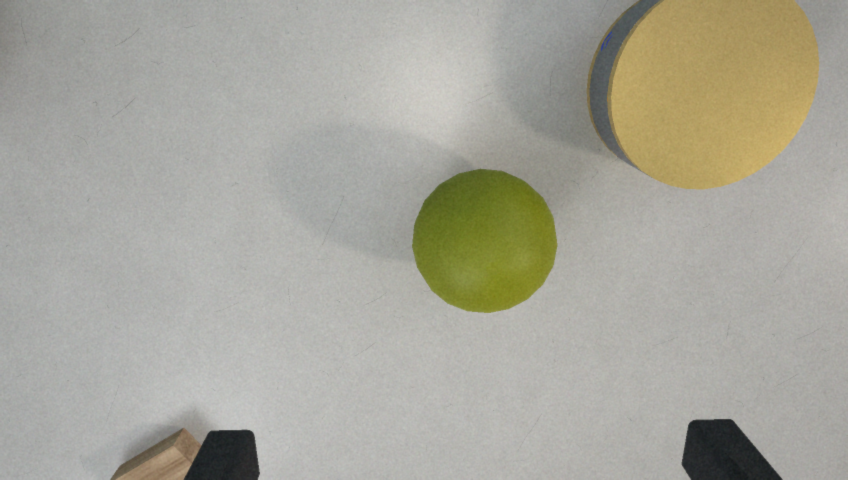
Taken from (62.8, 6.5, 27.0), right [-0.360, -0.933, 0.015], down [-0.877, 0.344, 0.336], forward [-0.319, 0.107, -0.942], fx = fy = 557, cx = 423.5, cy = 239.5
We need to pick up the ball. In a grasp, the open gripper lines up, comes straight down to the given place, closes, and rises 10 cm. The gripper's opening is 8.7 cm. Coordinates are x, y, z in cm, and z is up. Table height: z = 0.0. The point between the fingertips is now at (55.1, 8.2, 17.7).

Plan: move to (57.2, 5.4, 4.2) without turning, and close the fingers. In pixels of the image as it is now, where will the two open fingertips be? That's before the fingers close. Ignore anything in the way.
(382, 168) and (591, 164)

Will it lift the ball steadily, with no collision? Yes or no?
No

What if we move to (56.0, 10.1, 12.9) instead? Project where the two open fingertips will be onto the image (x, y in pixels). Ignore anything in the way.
(231, 330) and (536, 323)

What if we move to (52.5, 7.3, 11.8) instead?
(370, 377) and (644, 371)
